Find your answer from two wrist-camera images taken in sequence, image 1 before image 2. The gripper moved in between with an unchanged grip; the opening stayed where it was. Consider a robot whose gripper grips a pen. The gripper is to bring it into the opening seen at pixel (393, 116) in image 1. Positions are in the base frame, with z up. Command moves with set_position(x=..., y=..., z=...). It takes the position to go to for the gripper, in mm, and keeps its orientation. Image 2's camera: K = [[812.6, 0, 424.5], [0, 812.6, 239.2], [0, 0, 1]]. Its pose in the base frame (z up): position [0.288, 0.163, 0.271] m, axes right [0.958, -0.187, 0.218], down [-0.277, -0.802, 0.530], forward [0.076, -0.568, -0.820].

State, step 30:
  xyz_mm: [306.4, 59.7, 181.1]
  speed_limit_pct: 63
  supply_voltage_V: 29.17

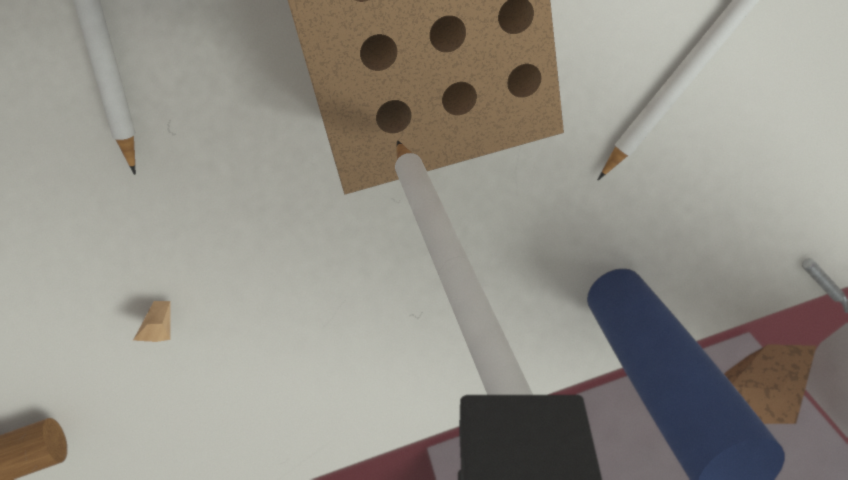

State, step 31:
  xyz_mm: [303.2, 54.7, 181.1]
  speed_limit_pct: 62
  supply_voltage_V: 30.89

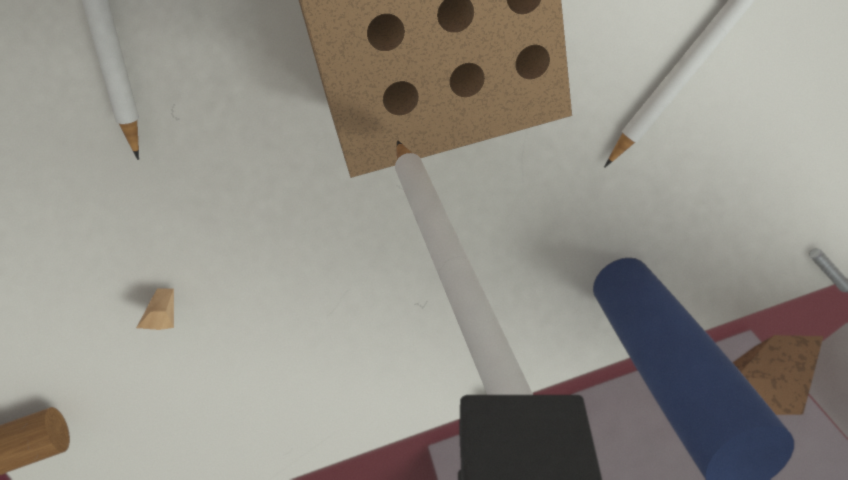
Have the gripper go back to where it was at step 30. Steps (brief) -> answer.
Now at [303.2, 54.7, 181.1]
Move by [3.2, 5.0, 0.0]
x: 303.2 + 3.2 = 306.4
y: 54.7 + 5.0 = 59.7
z: 181.1 + 0.0 = 181.1
Answer: set_position(x=306.4, y=59.7, z=181.1)
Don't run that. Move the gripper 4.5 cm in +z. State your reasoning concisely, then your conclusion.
Now at [303.2, 54.7, 181.1]
Move by [0.0, 0.0, 45.0]
x: 303.2 + 0.0 = 303.2
y: 54.7 + 0.0 = 54.7
z: 181.1 + 45.0 = 226.1
Answer: set_position(x=303.2, y=54.7, z=226.1)
